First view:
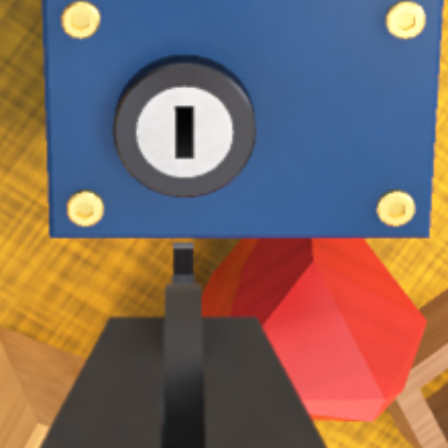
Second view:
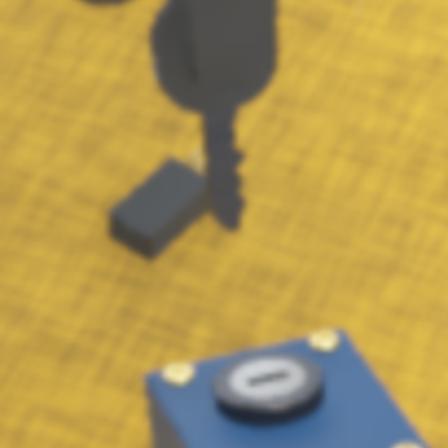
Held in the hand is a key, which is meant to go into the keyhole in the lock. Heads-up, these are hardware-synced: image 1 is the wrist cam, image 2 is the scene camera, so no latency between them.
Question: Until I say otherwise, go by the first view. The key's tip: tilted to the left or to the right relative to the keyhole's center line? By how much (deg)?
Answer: 0°
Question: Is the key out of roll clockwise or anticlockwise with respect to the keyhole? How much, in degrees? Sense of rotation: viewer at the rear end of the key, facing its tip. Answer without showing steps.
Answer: 0°
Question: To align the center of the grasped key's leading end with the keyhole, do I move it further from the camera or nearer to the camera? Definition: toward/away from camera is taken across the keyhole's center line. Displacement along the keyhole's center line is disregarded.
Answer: nearer
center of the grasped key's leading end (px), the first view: [183, 250]
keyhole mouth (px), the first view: [184, 132]
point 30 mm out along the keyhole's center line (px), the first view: [184, 222]
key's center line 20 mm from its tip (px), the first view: [183, 337]
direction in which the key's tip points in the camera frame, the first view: [0.00, -0.28, 0.96]
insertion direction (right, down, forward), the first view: [0.00, -0.28, 0.96]
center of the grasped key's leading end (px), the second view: [233, 228]
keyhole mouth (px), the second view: [267, 378]
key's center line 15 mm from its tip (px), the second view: [225, 149]
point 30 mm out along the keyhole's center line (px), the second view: [252, 227]
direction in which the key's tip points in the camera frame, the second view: [0.06, 0.80, 0.60]
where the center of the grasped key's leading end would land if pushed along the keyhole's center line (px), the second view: [249, 382]
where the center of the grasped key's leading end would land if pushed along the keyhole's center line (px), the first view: [183, 155]
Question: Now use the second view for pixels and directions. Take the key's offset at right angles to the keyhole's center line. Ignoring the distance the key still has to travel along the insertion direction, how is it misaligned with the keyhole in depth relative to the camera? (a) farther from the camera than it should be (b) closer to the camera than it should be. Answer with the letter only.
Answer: b
